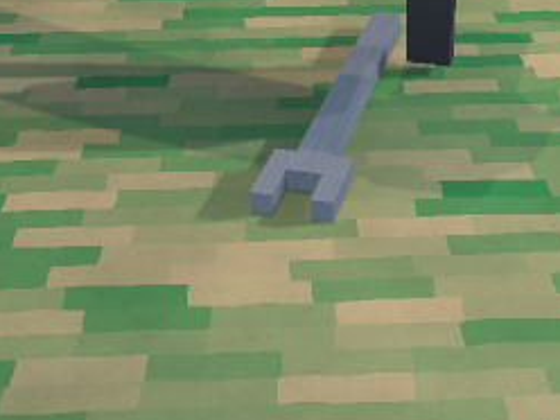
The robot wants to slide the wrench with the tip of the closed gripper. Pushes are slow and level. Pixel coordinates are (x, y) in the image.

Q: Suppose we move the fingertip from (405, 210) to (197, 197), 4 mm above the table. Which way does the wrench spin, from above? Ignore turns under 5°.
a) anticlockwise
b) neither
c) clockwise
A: c
